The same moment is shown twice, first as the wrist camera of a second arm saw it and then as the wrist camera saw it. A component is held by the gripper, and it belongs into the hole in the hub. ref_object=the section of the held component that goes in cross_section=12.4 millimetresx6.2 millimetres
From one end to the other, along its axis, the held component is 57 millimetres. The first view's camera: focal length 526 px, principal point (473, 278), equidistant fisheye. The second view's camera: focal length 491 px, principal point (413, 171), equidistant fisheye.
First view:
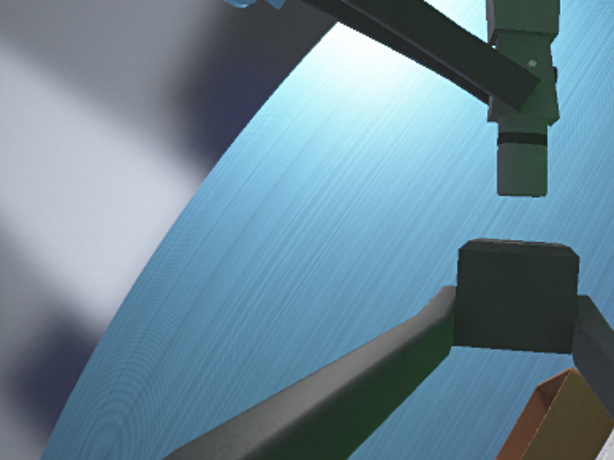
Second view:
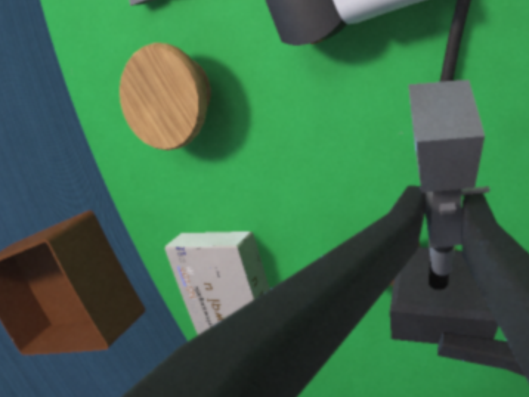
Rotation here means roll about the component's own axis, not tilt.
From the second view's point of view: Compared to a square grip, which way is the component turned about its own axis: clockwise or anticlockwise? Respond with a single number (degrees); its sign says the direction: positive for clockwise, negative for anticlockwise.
-12
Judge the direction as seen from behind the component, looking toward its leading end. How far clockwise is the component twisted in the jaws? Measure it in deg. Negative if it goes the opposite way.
-12
